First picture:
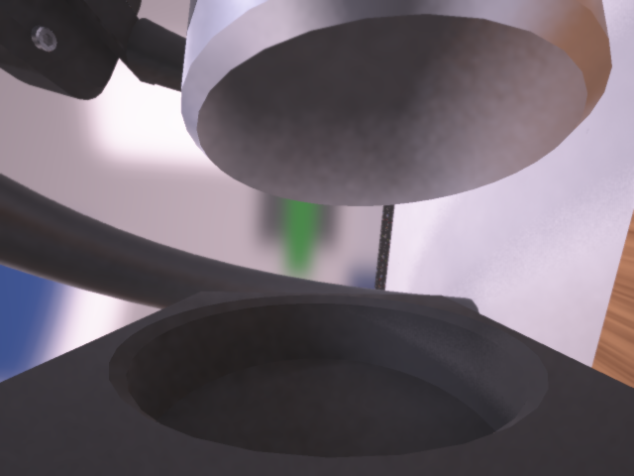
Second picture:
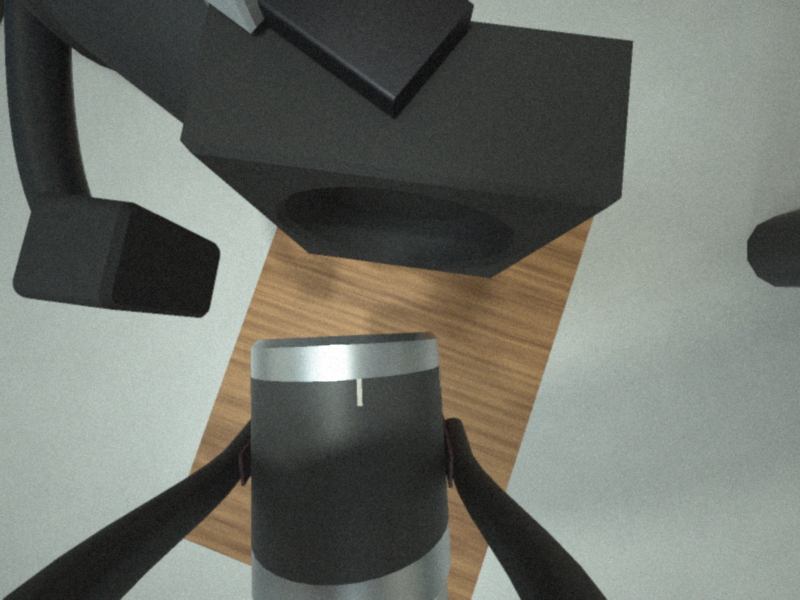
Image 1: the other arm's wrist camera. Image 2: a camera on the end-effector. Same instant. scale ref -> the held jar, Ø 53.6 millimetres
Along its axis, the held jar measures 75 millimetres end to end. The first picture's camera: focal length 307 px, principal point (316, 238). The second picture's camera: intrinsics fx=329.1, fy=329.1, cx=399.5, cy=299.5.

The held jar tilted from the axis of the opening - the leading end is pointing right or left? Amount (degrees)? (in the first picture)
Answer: right, 1°
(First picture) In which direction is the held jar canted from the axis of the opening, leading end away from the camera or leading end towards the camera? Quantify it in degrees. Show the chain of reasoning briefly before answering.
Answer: If it were straight, the held jar would be seen about 104° from end-on
It's seen about 114° from end-on
Its back end leans 114 - 104 = 10° away from the camera, so its leading end points towards the camera
Answer: towards, 10°
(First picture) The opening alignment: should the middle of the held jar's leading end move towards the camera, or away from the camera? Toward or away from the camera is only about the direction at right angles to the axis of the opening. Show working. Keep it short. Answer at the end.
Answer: The first picture: leading end at (371, 160), opening at (324, 329)
The second picture: leading end at (348, 335), opening at (398, 240)
Let g be the gap along the axis, d the offset away from the first picture's camera, and s the offset to the right in the first picture
s ≈ 7.4 mm
In the first picture it looks 24.7 mm out along the axis: 0.96 g + 0.29 d - 0.02 s = 24.7
In the second picture it looks -10.8 mm across the axis (right is positive): 1.0 d - 0.03 s = -10.8
Solving: g = 29.1 mm, d = -10.6 mm
Answer: away
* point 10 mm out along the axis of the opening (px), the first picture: (325, 275)
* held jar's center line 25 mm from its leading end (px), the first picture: (369, 19)
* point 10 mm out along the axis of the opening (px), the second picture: (393, 274)
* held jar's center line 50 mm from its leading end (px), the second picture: (353, 511)
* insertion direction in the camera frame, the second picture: [0.14, -0.99, 0.10]
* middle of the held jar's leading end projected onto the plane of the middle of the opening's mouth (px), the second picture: (362, 241)
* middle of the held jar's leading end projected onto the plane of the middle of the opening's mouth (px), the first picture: (368, 351)
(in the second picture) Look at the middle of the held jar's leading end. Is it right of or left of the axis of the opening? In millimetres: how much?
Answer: left, 10.4 mm
